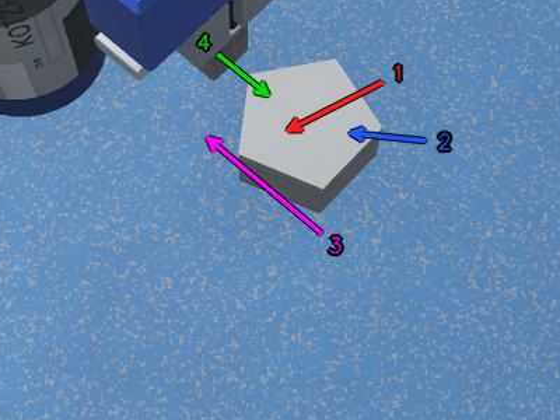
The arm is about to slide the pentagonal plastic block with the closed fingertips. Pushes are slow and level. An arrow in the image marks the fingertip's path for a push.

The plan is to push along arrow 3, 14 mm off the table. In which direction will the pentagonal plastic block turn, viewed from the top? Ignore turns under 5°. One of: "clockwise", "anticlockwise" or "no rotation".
clockwise
